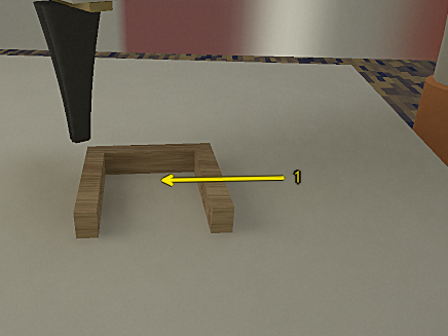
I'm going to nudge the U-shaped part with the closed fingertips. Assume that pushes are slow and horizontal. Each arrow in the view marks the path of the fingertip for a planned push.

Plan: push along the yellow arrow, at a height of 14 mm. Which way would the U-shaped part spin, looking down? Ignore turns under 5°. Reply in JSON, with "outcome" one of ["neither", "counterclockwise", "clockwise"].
{"outcome": "clockwise"}
